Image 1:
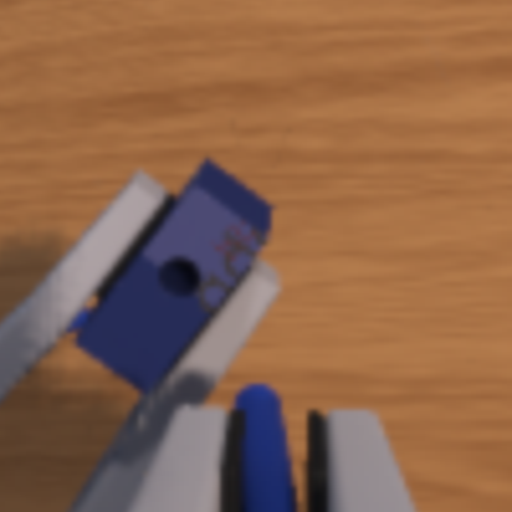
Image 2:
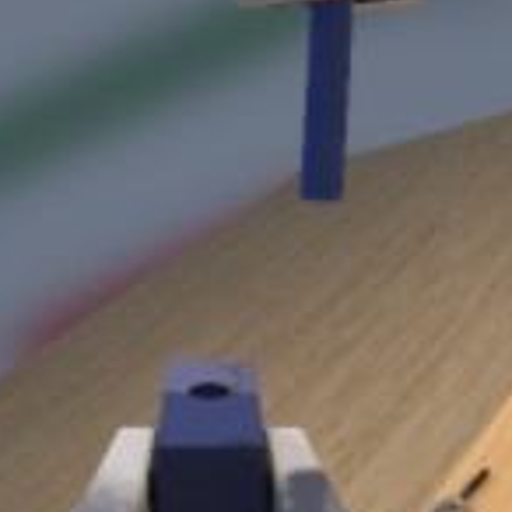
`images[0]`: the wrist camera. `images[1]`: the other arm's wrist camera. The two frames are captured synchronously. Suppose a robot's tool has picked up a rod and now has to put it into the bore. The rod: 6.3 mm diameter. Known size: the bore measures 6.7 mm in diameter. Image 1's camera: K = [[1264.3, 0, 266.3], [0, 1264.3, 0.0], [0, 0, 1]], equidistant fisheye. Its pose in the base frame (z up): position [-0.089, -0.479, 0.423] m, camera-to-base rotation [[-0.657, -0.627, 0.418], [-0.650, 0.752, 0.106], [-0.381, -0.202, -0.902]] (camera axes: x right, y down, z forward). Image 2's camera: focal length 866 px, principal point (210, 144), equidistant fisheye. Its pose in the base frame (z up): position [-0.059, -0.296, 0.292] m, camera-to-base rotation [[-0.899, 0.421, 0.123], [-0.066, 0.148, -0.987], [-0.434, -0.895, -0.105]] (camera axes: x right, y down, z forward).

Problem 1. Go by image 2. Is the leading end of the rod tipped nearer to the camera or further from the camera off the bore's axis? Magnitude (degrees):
4° nearer

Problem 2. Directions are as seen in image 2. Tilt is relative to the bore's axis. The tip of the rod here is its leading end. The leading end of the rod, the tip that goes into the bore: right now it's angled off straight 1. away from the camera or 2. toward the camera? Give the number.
2

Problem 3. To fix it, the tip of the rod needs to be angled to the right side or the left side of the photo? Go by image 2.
It needs to be angled to the right side.

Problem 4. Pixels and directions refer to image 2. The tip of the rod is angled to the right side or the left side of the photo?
It is angled to the left side.
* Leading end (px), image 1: (257, 404)
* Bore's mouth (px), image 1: (179, 277)
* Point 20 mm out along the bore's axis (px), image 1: (166, 315)
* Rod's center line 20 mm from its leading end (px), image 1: (264, 462)
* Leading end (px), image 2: (320, 199)
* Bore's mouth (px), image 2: (209, 390)
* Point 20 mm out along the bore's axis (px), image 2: (209, 264)
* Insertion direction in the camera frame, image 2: [0.00, 0.99, 0.10]
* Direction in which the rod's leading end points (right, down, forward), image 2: [-0.05, 1.00, 0.05]
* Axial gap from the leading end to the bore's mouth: 29.5 mm
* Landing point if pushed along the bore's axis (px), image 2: (315, 388)
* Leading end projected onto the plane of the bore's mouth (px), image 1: (264, 336)
